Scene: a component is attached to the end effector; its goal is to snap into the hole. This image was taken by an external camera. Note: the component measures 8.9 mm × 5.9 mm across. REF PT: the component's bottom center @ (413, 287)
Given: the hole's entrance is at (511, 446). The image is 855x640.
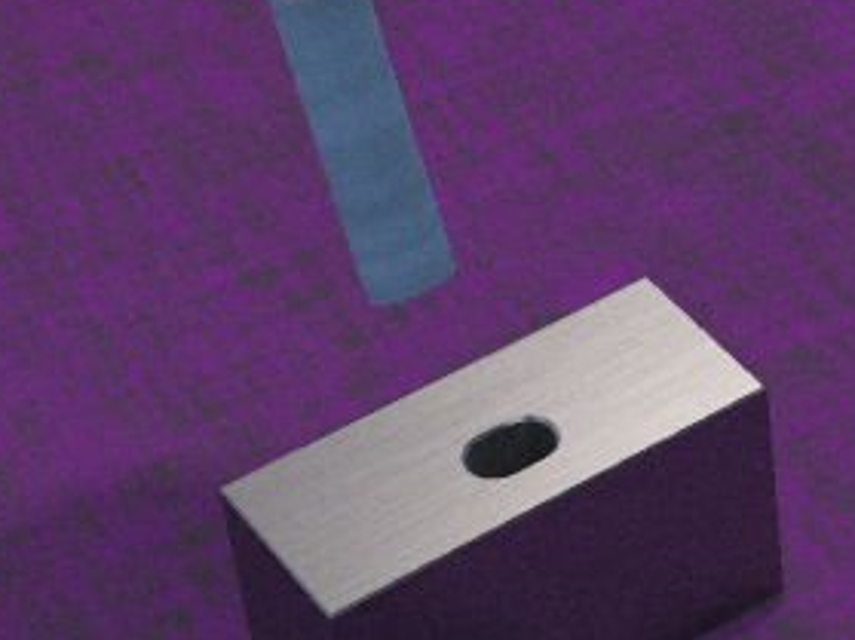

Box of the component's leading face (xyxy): [374, 268, 452, 306]
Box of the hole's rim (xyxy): [465, 418, 556, 476]
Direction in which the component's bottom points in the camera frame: [0.23, 0.93, 0.30]
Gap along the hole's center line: 28.2 mm
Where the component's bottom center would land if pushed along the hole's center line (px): (448, 505)
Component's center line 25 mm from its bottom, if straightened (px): (379, 75)
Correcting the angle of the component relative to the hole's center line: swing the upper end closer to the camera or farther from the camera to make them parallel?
Closer
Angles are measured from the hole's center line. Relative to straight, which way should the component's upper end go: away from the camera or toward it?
Its upper end should go toward the camera.
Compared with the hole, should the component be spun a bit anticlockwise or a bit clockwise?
clockwise
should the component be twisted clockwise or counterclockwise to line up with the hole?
clockwise
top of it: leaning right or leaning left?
left
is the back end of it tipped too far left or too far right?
left
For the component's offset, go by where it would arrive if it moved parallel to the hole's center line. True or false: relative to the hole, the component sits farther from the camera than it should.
False
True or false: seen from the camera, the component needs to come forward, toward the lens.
False
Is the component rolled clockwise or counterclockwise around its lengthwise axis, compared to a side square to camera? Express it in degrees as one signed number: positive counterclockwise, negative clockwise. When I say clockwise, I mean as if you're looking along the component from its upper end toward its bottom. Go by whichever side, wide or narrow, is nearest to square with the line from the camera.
26
